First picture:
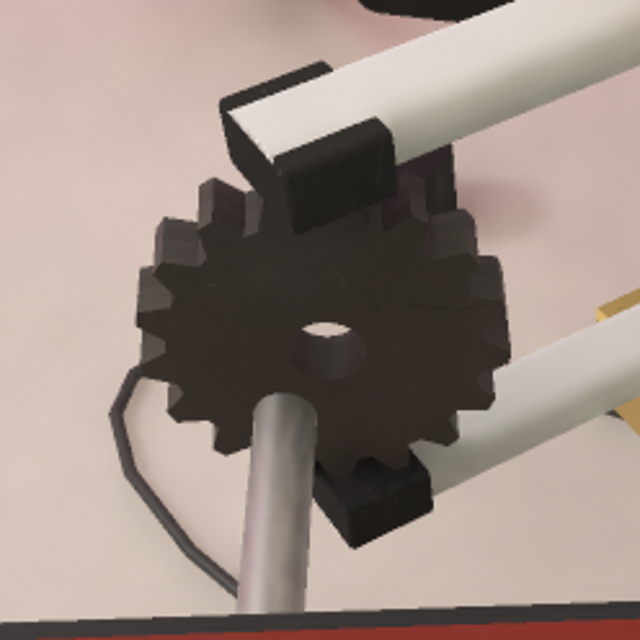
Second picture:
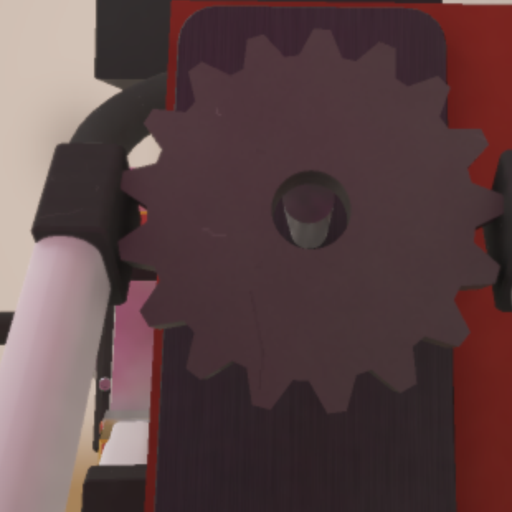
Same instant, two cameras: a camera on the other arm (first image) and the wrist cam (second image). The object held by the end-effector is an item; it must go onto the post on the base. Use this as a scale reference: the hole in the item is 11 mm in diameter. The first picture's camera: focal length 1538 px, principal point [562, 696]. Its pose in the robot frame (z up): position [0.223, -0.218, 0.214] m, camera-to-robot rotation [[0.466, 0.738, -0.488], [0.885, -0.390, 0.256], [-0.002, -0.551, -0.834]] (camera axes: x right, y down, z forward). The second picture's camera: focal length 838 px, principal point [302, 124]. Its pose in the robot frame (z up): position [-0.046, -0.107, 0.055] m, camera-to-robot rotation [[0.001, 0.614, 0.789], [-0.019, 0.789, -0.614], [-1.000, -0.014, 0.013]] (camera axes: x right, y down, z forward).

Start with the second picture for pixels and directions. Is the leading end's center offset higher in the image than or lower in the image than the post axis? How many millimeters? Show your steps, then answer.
Leading end at [310, 220], post at [308, 197]
Gap along the axis ≈ 12.6 mm
Pushed straight on, it lands at [310, 228]
Its miss has a component of 31.1 px toward the bottom of the picture
Scale that way ≈ 6.08 px/mm
Offset = 31.1 / 6.08 = 5.1 mm
So: 5.1 mm lower
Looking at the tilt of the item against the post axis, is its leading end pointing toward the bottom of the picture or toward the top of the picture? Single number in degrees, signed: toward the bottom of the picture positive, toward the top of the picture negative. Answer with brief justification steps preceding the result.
Leading end at [310, 220]
10 mm back along its center line: [311, 208]
If it were straight, that would be at [310, 212]
The difference has a component of 4.2 px toward the top of the picture
At about 7.26 px/mm, that's 4.2 / 7.26 = 0.6 mm
Its rear end leans asin(0.6 / 10) = 3° that way, so its leading end points toward the bottom of the picture
So: 3
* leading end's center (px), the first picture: [326, 351]
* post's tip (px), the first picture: [285, 415]
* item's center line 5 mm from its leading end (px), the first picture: [326, 328]
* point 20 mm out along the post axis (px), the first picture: [293, 315]
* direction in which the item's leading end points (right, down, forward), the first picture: [0.10, 0.82, -0.56]
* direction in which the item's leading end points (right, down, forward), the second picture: [-0.01, 0.27, 0.96]
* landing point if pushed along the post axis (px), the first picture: [322, 416]
